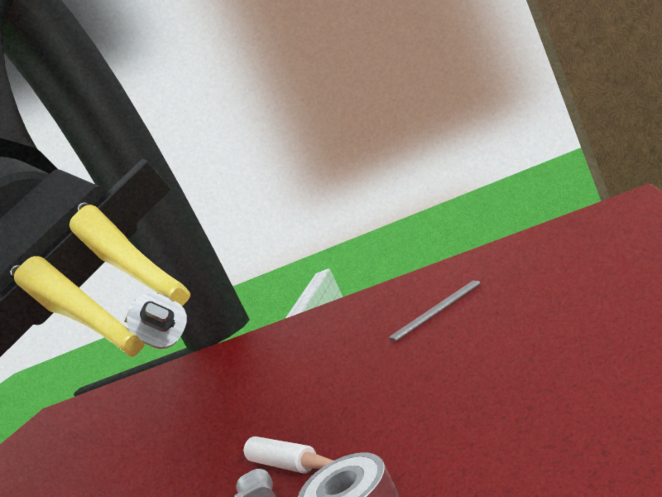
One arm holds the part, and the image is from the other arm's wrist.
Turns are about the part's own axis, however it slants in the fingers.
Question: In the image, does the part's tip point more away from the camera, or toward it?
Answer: toward

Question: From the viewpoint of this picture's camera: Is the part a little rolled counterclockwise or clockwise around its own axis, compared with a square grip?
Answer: counterclockwise

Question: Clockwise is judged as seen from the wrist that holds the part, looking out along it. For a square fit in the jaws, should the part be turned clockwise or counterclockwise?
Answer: counterclockwise

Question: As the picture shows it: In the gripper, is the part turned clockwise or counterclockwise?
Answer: counterclockwise
